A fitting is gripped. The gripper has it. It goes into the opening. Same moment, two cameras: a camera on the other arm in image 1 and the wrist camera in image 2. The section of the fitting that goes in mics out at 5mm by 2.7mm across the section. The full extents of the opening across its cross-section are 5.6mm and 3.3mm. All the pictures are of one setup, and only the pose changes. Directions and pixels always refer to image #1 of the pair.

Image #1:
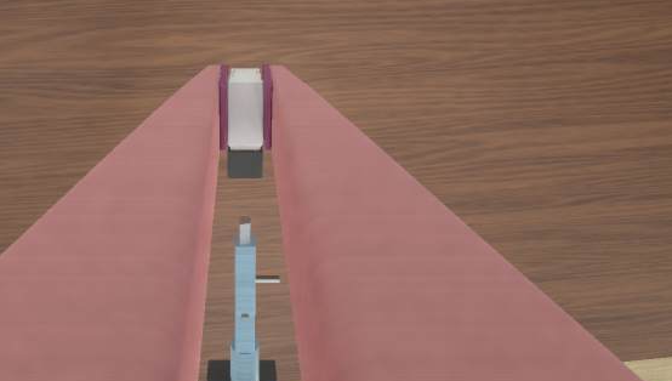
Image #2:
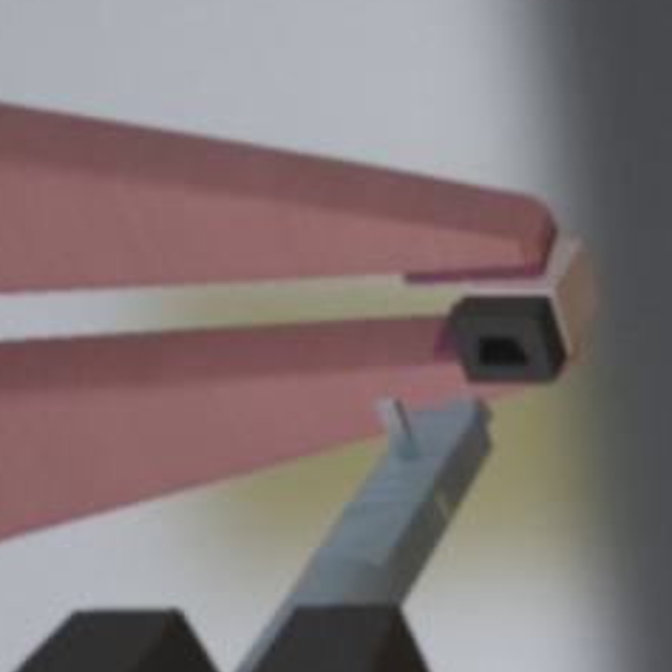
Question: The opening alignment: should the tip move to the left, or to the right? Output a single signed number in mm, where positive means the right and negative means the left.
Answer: 0.0

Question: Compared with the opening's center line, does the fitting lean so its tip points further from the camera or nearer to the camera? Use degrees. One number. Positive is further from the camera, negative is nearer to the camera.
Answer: 0

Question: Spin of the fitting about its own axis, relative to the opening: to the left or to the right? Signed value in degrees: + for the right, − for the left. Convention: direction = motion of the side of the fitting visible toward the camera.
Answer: 0
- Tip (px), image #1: (245, 220)
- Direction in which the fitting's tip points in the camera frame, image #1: [0.00, -0.97, -0.23]
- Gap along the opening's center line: 12.9 mm

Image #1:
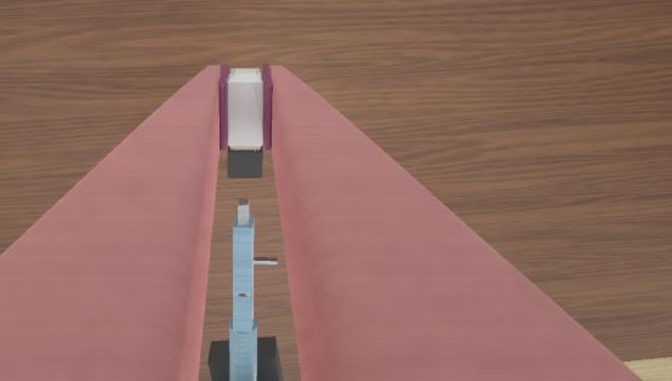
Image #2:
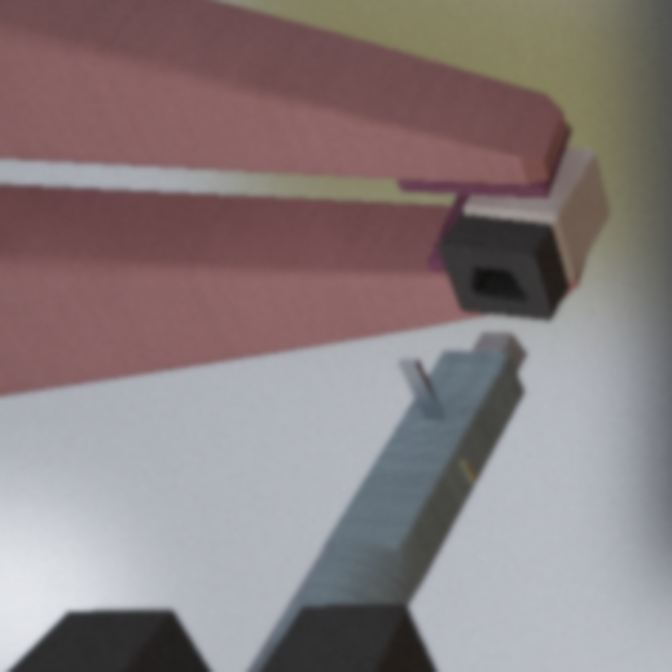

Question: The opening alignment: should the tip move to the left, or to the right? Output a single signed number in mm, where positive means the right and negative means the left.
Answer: 0.4

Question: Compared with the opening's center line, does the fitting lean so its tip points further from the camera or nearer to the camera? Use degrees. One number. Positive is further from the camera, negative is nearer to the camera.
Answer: 0

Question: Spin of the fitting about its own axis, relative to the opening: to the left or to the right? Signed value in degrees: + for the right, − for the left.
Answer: -4
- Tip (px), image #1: (243, 201)
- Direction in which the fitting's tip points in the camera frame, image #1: [0.00, -0.97, -0.23]
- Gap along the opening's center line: 9.7 mm
